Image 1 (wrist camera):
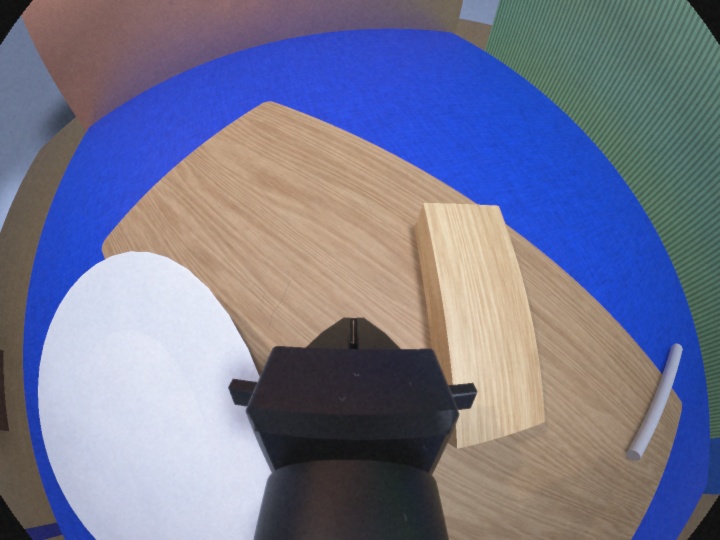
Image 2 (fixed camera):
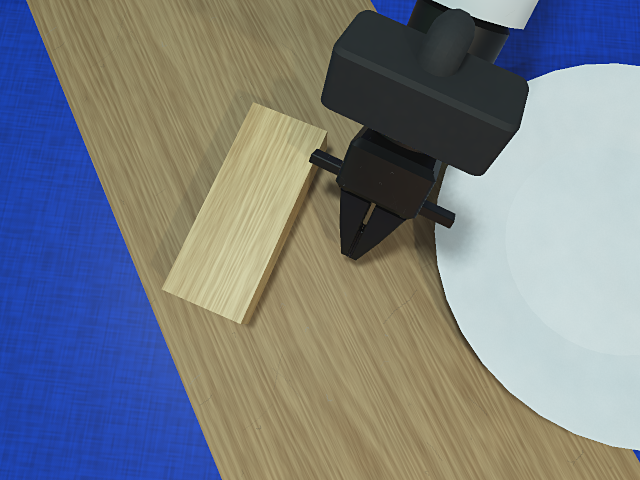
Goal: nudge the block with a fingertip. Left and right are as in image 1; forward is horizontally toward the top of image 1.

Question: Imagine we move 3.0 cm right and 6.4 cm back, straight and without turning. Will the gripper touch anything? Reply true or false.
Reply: false
